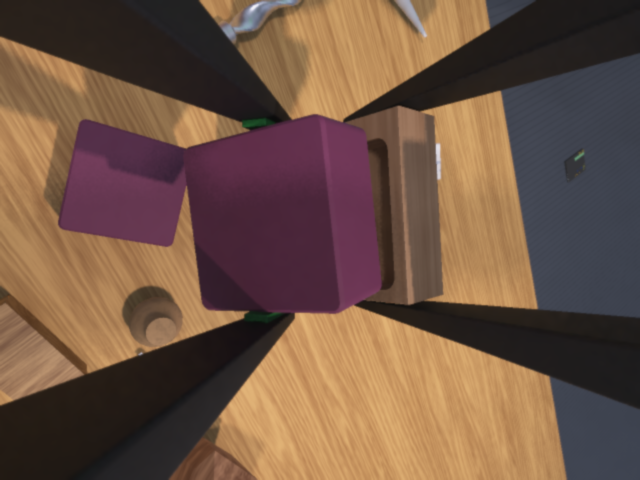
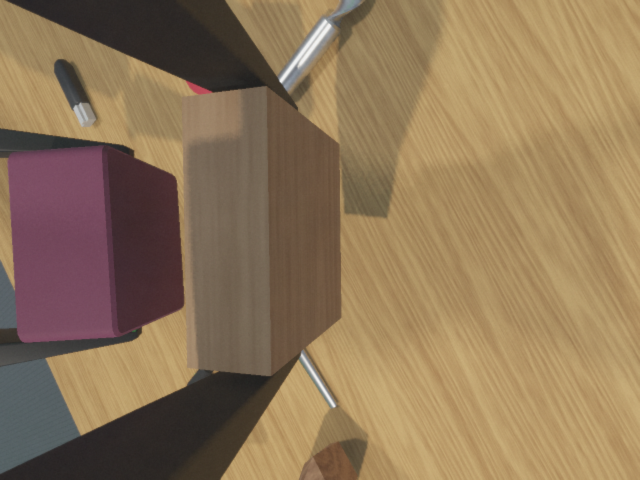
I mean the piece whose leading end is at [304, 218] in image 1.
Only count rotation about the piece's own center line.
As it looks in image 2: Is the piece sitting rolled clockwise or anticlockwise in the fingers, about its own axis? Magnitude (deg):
5° clockwise
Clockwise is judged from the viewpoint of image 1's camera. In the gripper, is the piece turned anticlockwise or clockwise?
anticlockwise
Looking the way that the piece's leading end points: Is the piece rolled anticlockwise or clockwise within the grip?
anticlockwise
